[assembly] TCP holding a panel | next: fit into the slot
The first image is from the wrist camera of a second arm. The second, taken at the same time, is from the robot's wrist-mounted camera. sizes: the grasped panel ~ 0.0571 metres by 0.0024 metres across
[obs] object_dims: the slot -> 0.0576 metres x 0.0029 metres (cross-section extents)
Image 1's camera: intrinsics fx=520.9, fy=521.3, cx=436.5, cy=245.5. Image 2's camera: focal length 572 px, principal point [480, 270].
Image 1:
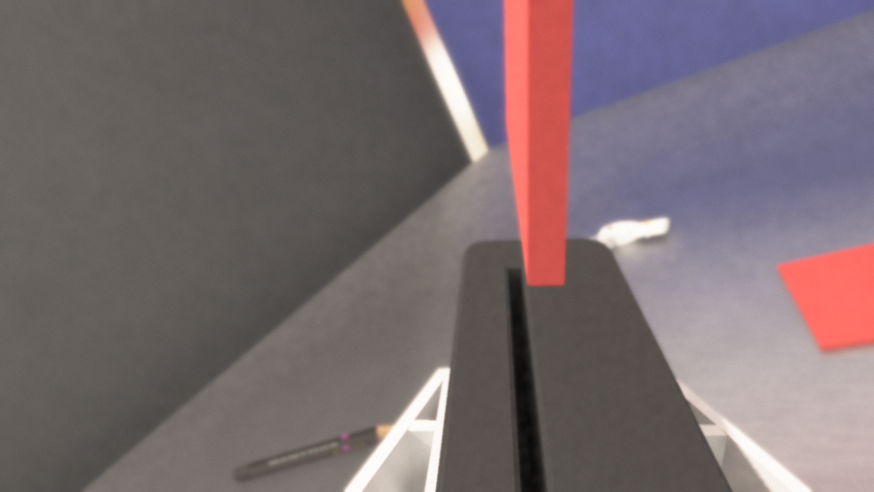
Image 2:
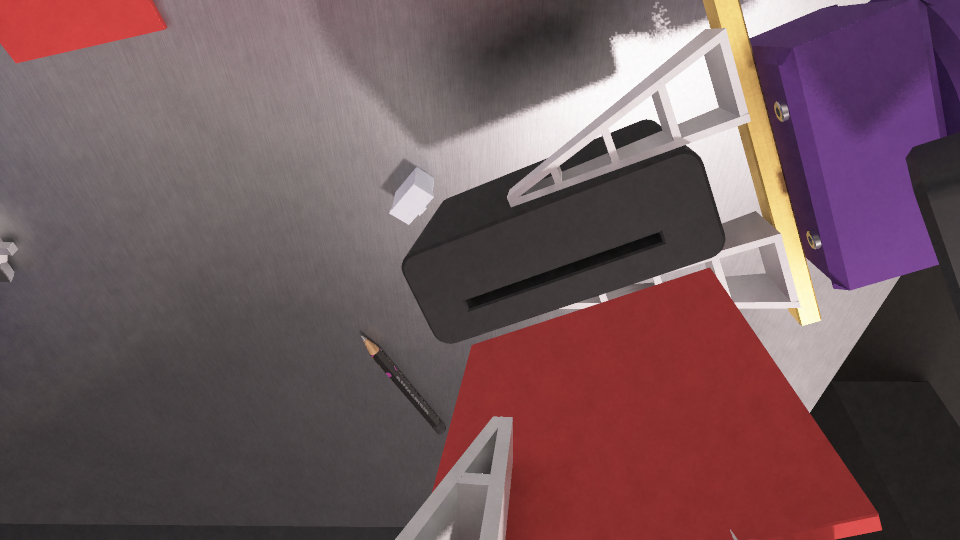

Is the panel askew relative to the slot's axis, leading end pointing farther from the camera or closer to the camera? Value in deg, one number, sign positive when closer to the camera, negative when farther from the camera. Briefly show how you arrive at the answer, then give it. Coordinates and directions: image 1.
If it were straight, the panel would be seen about 74° from end-on
It's seen about 74° from end-on
Its tail end leans 74 - 74 = 0°
Answer: 0
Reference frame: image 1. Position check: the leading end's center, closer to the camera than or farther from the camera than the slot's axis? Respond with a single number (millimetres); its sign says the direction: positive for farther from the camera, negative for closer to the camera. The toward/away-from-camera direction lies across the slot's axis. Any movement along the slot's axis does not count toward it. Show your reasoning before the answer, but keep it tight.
Image 1: leading end at [522, 172], slot at [522, 350]
Image 2: leading end at [586, 312], slot at [560, 272]
Let g be the gap along the axis, d the offset away from image 1's camera, and s the offset to the right in image 1
s ≈ 0.2 mm
In image 1 it looks 20.5 mm out along the axis: 0.82 g + 0.58 d = 20.5
In image 2 it looks 5.6 mm across the axis (right is positive): -0.96 d - 0.27 s = 5.6
Solving: g = 29.2 mm, d = -5.9 mm
Answer: -5.9
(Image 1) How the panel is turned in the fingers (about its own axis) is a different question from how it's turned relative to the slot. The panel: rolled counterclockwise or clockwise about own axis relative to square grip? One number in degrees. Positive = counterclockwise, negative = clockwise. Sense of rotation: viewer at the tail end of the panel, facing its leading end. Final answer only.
22
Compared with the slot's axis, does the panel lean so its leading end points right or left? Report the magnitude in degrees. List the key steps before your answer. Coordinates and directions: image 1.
Leading end at [522, 172]
10 mm back along its center line: [522, 83]
If it were straight, that would be at [522, 83]
The difference has a component of 0.1 px left
At about 9.25 px/mm, that's 0.1 / 9.25 = 0.0 mm
Its tail end leans asin(0.0 / 10) = 0° that way
Answer: 0°
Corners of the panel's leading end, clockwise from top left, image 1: [506, 126], [521, 125], [563, 286], [527, 287]
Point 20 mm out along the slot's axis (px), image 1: [521, 226]
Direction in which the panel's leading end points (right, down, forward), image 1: [0.07, 0.92, 0.40]
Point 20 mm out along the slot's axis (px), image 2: [561, 303]
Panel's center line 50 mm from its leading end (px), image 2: [603, 458]
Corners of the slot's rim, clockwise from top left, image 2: [465, 301], [660, 232], [663, 242], [468, 309]
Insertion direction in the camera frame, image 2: [0.11, -0.37, 0.92]
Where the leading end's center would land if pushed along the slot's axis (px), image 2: [580, 266]
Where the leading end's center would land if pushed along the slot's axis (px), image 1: [523, 374]
